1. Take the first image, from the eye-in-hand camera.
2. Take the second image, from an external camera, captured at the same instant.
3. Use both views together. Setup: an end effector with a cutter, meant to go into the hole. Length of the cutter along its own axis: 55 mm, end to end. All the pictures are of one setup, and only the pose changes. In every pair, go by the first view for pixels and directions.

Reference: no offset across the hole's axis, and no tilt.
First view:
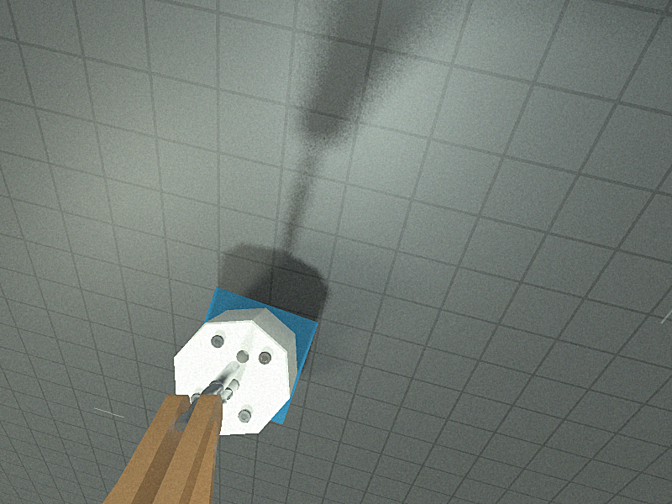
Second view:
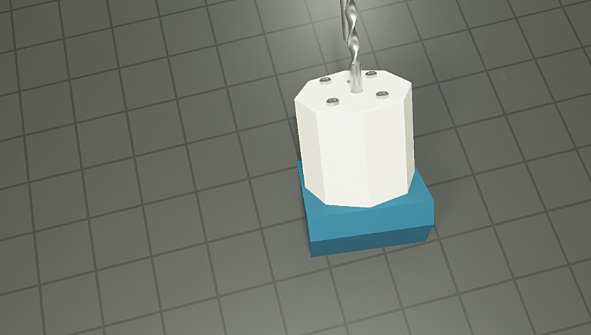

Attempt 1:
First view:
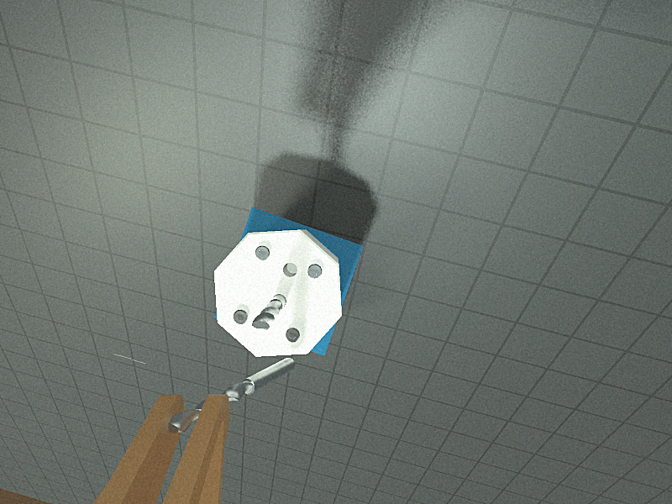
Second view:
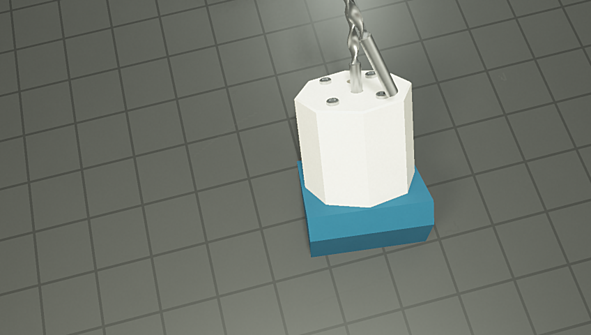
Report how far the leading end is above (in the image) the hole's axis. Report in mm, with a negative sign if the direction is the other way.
-29.4
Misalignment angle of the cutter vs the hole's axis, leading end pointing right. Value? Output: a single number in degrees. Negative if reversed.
22.8
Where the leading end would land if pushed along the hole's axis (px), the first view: (290, 360)

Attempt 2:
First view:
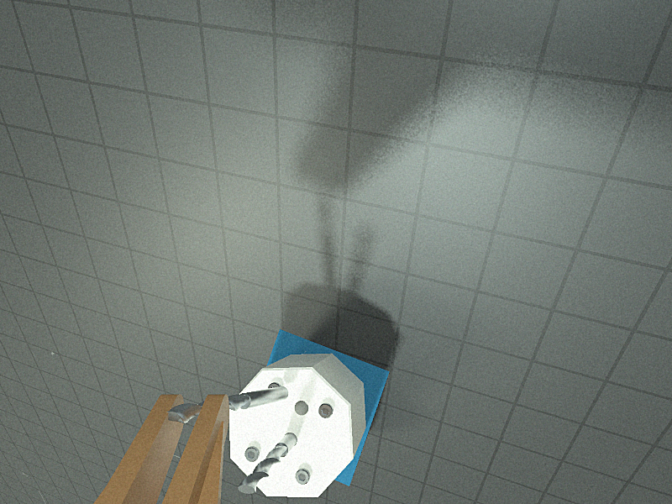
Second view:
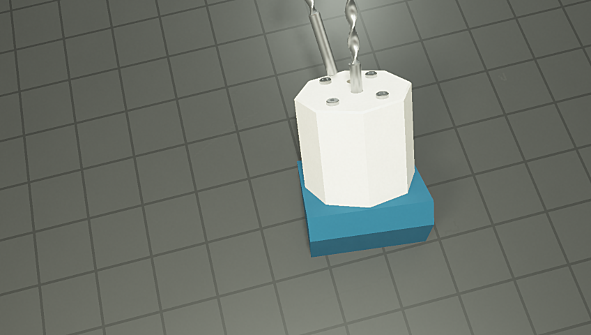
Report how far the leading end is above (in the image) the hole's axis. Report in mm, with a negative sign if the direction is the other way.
5.0
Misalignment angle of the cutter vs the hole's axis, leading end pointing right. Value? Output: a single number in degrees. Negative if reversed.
10.4
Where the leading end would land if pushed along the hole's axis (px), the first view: (285, 391)

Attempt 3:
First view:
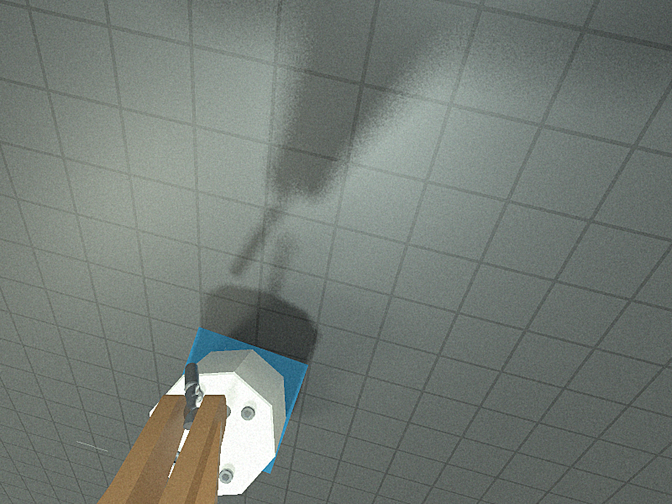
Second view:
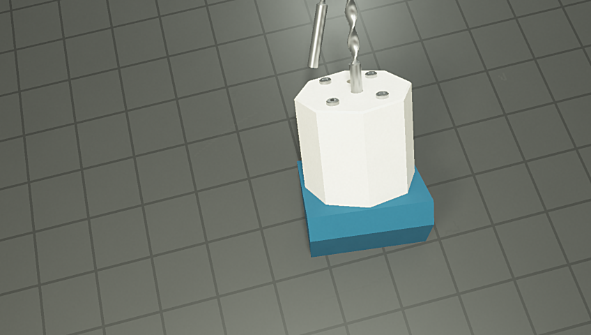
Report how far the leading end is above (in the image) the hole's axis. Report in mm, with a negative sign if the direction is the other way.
14.7
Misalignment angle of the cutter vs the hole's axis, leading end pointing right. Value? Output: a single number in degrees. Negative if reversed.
-16.1
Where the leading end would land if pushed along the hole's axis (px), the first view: (194, 366)
